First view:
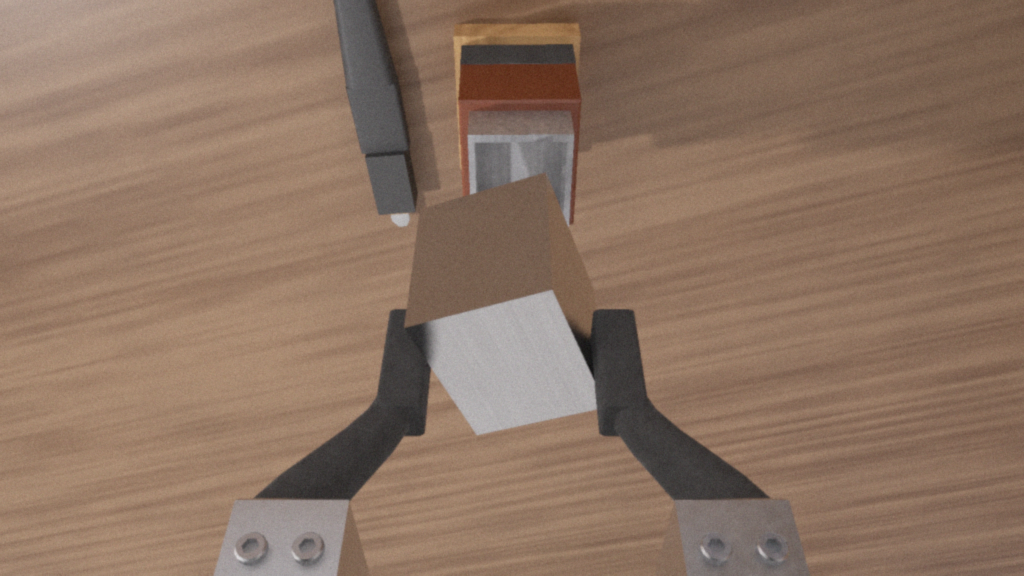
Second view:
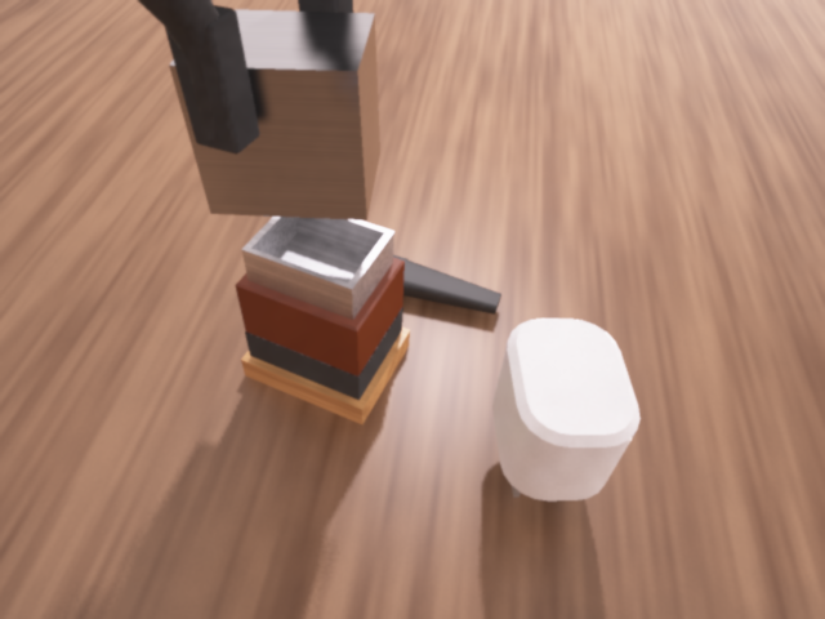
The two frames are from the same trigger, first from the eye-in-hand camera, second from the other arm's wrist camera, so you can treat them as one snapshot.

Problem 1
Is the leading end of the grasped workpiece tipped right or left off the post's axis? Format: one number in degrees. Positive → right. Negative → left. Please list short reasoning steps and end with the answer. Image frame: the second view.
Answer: Leading end at [300, 182]
30 mm back along its center line: [282, 57]
If it were straight, that would be at [288, 60]
The difference has a component of 6.1 px left
At about 5.0 px/mm, that's 6.1 / 5.0 = 1.2 mm
Its rear end leans asin(1.2 / 30) = 2° that way, so its leading end points right
Answer: +2

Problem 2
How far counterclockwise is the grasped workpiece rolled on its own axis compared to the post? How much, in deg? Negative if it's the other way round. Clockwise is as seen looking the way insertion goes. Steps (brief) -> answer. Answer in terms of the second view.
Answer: Across its leading end, its midline runs from [228, 179] to [374, 185]
Matched to the post, that would run from [239, 166] to [366, 200]
So it's rolled about 20° counterclockwise
Answer: +20

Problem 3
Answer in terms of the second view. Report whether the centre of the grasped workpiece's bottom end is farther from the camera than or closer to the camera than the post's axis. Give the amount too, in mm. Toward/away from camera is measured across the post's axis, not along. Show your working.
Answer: The second view: leading end at [300, 182], post at [319, 240]
The first view: leading end at [510, 250], post at [520, 193]
Let g be the gap along the axis, d the offset away from the second view's camera, and s the offset to the right in the second view
s ≈ -3.3 mm
In the second view it looks 13.9 mm out along the axis: 0.75 g + 0.66 d + 0.01 s = 13.9
In the first view it looks -2.6 mm across the axis (right is positive): -0.86 d - 0.52 s = -2.6
Solving: g = 14.2 mm, d = 5.0 mm
Answer: 5.0 mm farther

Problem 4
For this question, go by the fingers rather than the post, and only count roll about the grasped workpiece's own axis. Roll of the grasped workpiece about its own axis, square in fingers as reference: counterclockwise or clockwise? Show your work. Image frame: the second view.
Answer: Across its leading end, its midline runs from [228, 179] to [374, 185]
Square in the fingers, that would run from [239, 166] to [366, 200]
So it's rolled about 20° counterclockwise
Answer: counterclockwise

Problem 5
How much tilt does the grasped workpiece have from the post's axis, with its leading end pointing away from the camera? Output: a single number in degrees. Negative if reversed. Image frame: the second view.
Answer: -3

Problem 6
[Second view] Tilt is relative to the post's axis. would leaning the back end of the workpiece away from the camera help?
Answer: no
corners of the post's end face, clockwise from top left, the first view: [467, 135], [574, 134], [567, 244], [472, 245]
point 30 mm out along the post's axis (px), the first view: [524, 277]
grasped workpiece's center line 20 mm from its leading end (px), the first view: [510, 315]
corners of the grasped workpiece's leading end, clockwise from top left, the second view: [243, 148], [380, 153], [367, 221], [211, 214]
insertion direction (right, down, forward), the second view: [-0.05, 0.67, 0.74]
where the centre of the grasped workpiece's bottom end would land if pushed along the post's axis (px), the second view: [305, 228]
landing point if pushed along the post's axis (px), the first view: [510, 212]

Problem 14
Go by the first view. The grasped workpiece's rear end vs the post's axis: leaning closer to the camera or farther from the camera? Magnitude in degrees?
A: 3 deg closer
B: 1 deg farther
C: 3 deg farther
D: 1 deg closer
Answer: C

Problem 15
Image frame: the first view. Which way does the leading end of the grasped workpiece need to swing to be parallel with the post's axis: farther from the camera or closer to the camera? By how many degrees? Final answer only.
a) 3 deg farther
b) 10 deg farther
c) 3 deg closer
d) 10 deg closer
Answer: a

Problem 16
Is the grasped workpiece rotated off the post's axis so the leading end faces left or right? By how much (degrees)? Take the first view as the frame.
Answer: 1 deg right

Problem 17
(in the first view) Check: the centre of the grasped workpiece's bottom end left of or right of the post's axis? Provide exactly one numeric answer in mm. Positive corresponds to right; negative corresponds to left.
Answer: -2.6

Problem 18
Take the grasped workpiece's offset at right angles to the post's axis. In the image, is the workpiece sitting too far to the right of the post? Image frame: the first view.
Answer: No
